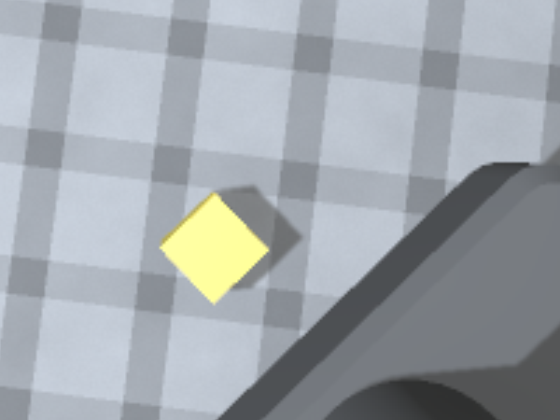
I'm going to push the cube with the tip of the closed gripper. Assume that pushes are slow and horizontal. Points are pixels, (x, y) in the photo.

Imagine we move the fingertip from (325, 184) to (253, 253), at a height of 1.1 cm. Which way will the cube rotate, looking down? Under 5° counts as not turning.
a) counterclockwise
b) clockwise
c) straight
b
